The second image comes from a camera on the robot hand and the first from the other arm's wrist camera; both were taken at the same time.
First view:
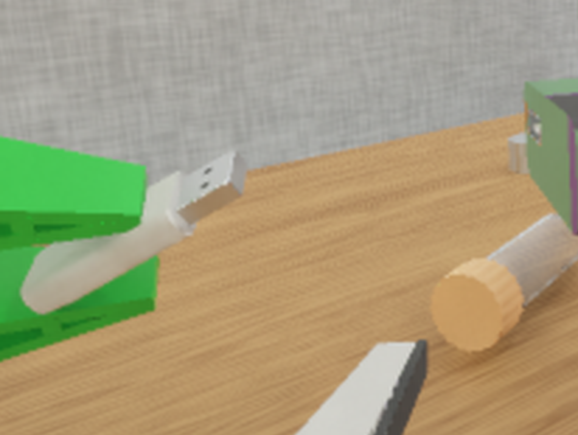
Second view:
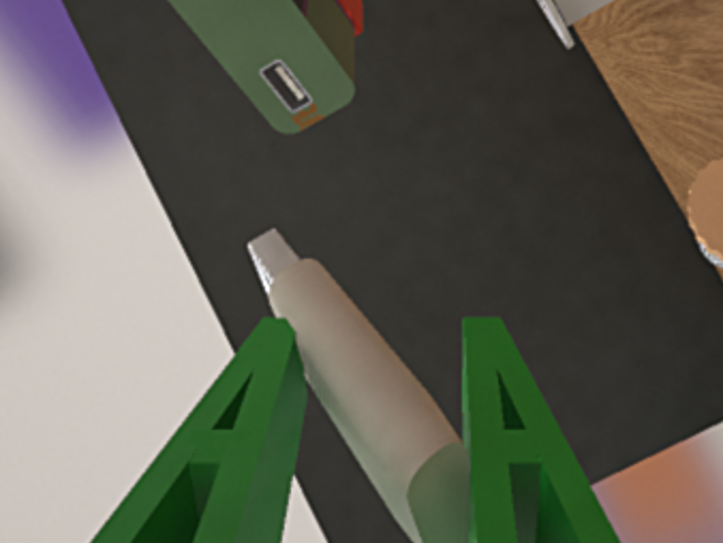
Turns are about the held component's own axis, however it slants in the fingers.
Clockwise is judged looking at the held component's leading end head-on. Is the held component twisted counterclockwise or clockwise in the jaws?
Clockwise
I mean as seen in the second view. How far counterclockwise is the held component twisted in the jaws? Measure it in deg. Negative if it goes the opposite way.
+14.1
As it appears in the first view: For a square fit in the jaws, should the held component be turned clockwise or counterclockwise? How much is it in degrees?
Counterclockwise, 14.1°
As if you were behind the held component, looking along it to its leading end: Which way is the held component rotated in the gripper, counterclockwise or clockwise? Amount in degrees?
Counterclockwise, 14.1°
